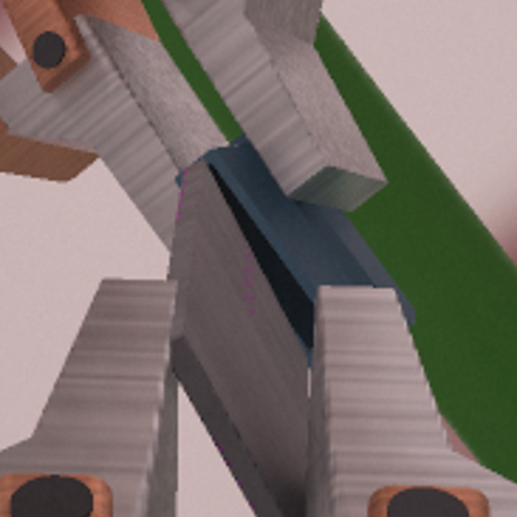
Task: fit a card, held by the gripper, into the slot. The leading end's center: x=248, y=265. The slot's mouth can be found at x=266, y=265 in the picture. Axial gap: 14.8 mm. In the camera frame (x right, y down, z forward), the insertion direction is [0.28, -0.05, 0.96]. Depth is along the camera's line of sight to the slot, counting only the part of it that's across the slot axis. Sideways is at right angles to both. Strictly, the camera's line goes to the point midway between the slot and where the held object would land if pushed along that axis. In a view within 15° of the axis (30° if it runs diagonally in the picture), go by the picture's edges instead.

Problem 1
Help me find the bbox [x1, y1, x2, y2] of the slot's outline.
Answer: [187, 162, 348, 370]
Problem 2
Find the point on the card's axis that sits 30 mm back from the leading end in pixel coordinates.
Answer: x=241, y=448
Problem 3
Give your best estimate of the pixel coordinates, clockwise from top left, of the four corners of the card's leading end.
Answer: x=184, y=166, x=204, y=158, x=308, y=358, x=289, y=366
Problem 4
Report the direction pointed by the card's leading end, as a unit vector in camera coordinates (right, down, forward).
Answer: [0.00, -0.38, 0.93]
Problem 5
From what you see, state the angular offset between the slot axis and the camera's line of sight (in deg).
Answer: 18.1°
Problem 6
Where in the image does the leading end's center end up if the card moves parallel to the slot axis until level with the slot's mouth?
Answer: x=288, y=246
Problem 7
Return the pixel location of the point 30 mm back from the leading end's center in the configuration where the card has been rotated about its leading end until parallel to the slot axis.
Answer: x=131, y=319
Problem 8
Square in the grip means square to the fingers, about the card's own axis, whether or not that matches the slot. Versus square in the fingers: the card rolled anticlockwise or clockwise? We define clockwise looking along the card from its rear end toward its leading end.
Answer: Anticlockwise
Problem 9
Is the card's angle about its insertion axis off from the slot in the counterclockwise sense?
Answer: No.
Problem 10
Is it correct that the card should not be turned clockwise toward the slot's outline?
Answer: Yes
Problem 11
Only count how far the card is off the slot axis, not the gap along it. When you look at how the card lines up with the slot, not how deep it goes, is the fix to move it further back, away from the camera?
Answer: Yes
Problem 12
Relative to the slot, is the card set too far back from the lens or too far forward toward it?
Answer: Too far forward toward the lens, 3 mm.
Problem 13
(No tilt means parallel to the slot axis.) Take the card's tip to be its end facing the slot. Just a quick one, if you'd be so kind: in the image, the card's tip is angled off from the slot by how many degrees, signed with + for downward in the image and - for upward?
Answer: -24.6°
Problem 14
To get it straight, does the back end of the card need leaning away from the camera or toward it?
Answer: Away from the camera
